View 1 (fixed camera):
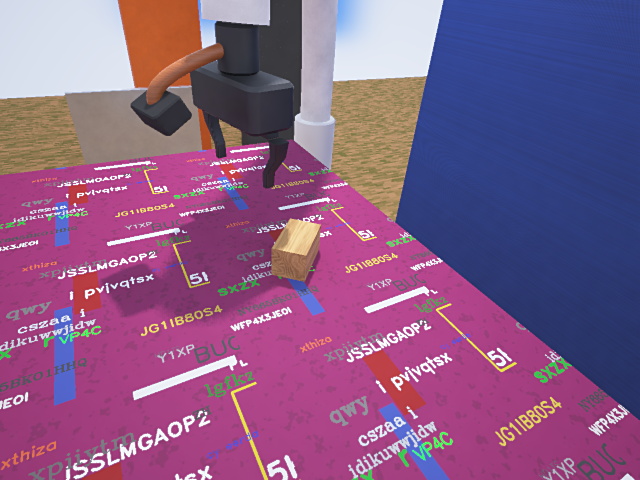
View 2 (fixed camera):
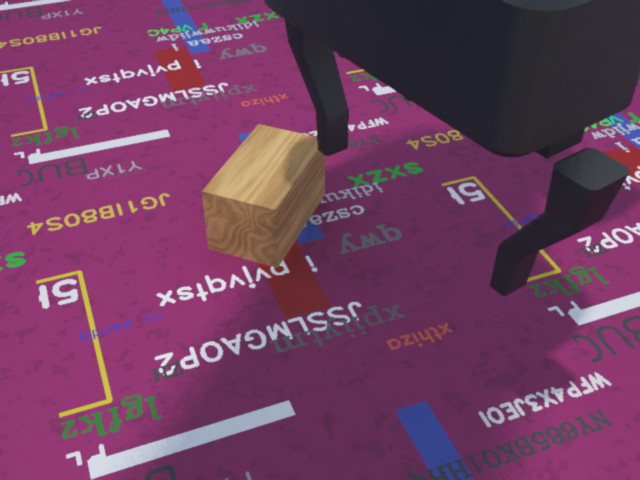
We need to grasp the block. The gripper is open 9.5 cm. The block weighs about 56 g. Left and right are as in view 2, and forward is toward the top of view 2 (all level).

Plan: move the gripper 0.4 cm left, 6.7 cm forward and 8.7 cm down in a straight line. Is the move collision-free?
No.
